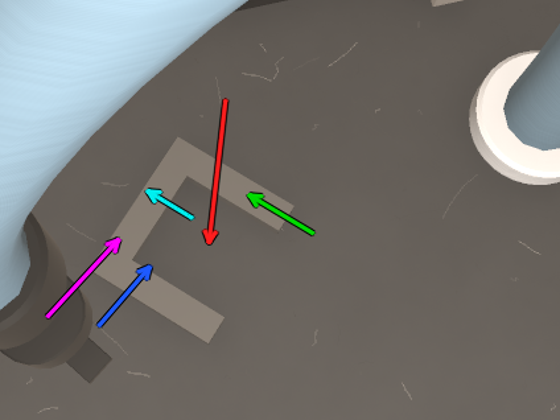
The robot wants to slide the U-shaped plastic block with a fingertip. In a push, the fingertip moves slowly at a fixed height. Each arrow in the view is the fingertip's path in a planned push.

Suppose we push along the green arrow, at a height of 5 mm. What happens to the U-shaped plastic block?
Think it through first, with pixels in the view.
The push goes from (312, 232) to (249, 195).
In the view, it goes mostly left.
The center of mass is at (180, 231).
The push's line passes above the center of mass.
Pushing left, above the center of mass, turns it counterclockwise.
Answer: It slides, and turns counterclockwise by about 15° (seen from above).
